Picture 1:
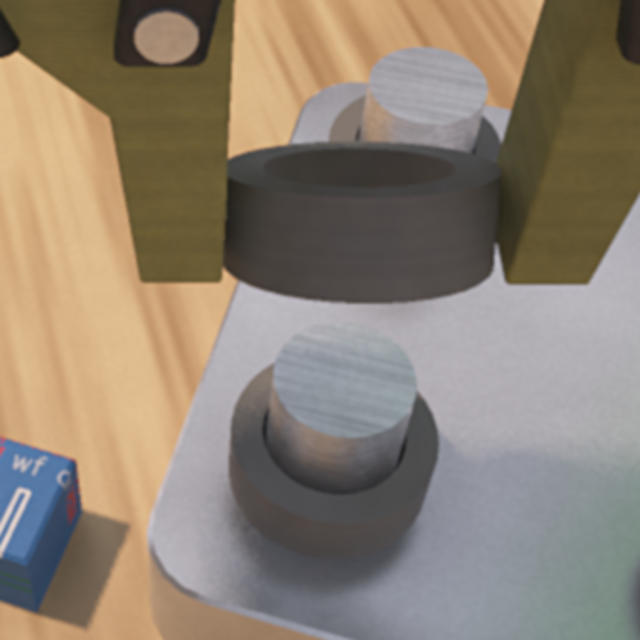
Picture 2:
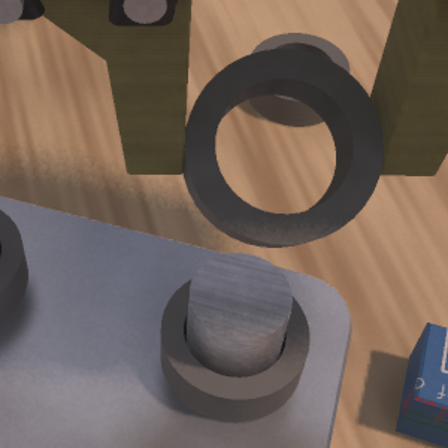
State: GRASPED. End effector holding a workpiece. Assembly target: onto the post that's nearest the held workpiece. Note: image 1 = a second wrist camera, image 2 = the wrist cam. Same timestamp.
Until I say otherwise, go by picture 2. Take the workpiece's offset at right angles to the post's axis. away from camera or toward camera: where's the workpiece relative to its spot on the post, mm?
away from camera, 6 mm
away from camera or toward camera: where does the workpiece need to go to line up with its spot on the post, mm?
toward camera, 6 mm
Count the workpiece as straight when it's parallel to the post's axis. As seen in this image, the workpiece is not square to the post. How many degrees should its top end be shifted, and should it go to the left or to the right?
7 degrees, to the left
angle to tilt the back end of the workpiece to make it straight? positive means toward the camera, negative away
-32°
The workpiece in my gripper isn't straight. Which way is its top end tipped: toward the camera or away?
Toward the camera.
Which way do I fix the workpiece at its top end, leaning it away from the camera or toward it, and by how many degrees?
Away from the camera, 32°
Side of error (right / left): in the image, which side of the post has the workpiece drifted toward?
Right
